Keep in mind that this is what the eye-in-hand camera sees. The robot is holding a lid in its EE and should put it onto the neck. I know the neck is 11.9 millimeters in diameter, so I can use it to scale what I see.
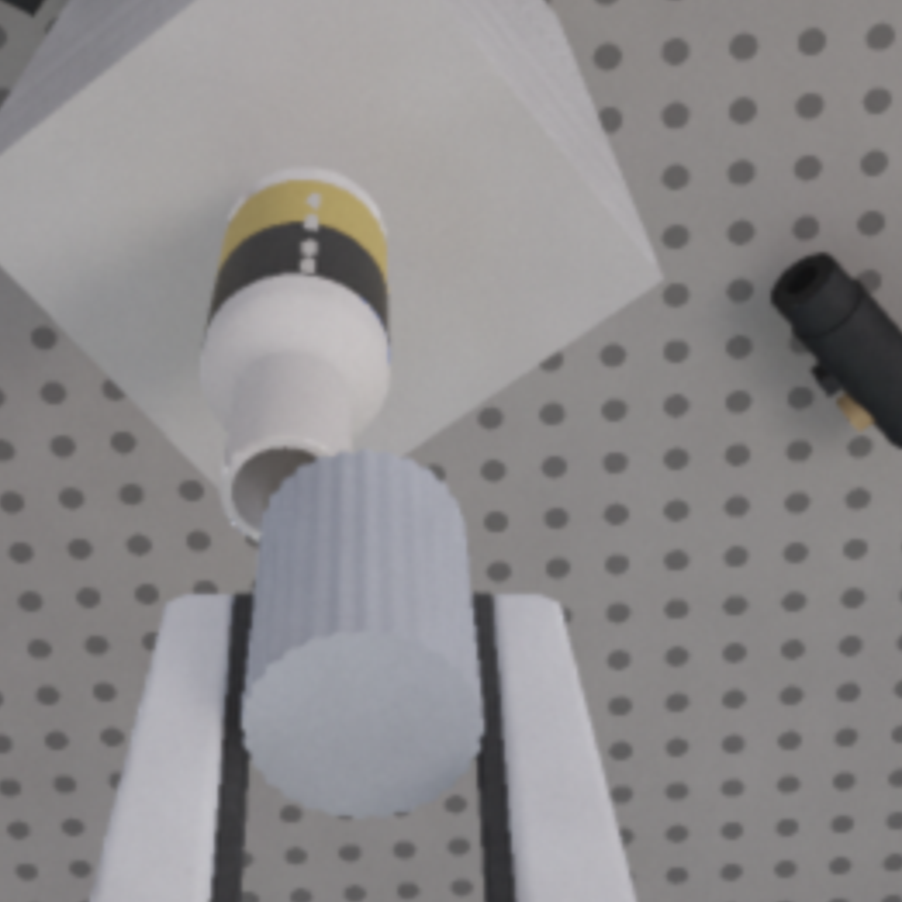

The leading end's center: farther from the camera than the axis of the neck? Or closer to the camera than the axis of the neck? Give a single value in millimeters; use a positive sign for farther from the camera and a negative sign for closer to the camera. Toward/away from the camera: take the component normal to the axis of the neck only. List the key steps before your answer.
Leading end at (362, 536), neck at (285, 493)
Gap along the axis ≈ 7.8 mm
Pushed straight on, it lands at (362, 485)
Its miss has a component of 10.8 px closer to the camera
Scale that way ≈ 9.44 px/mm
Offset = 10.8 / 9.44 = 1.1 mm
=> -1.1

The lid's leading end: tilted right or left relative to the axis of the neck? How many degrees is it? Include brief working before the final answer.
Leading end at (362, 536)
20 mm back along its center line: (362, 701)
If it were straight, that would be at (362, 695)
The difference has a component of 0.3 px right
At about 13.54 px/mm, that's 0.3 / 13.54 = 0.0 mm
Its rear end leans asin(0.0 / 20) = 0° that way
=> 0 deg

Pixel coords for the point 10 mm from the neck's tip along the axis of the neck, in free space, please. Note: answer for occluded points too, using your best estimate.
(279, 559)

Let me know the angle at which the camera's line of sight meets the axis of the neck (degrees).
34

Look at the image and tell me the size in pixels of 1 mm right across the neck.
11.1

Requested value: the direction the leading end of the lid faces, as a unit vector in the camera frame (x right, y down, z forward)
[0.00, -0.40, 0.92]

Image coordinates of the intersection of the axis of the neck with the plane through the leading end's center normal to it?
(281, 544)
